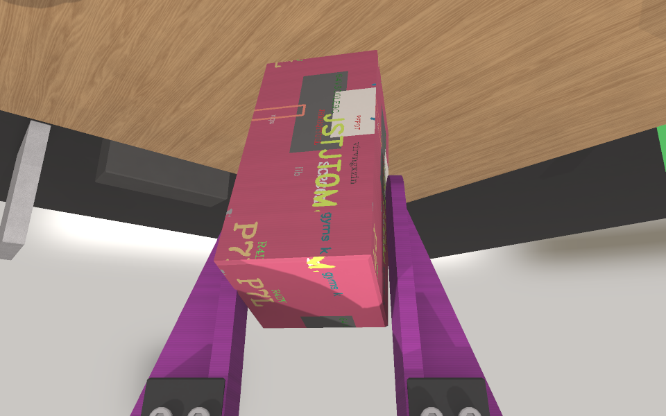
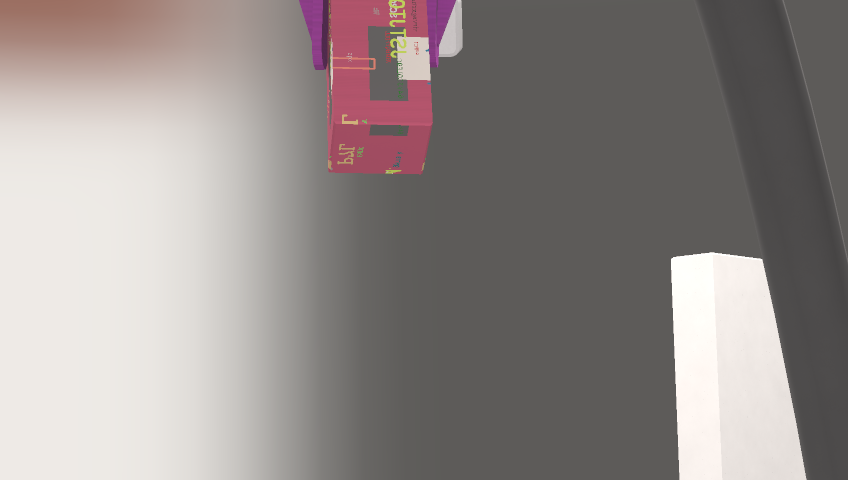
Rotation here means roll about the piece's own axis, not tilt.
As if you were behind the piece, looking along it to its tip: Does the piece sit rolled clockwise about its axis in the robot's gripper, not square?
no

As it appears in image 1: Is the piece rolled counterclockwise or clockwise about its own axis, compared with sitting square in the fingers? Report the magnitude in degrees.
counterclockwise, 11.1°

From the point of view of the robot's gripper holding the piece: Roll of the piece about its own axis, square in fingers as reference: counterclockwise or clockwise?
counterclockwise

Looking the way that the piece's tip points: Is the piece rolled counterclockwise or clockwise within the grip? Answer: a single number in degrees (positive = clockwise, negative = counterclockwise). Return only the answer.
-11.1
